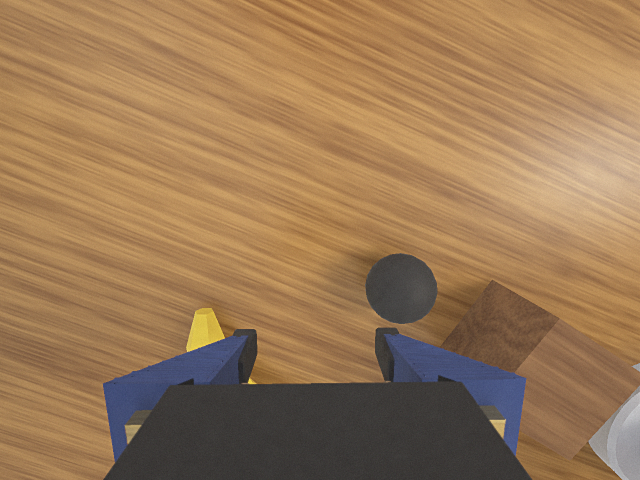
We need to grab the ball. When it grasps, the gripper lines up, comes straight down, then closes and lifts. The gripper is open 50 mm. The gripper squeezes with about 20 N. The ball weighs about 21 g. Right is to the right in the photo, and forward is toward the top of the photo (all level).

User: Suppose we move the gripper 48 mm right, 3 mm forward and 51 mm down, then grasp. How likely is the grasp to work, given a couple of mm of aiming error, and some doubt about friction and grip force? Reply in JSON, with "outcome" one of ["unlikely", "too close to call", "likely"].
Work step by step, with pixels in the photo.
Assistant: Open fingertips: (355, 291) and (440, 290)
Their height above the table: 20 mm
Way in: clear.
The fingers overlap it by 20 mm from their tips.
Width at the pads: 40 mm
Once gripped, the pads press on it head-on.
Weight: about 21 g
Center of mass: (400, 288), 2 mm horizontally from the middle of where it's gripped
The pads can hold that.
Answer: {"outcome": "likely"}
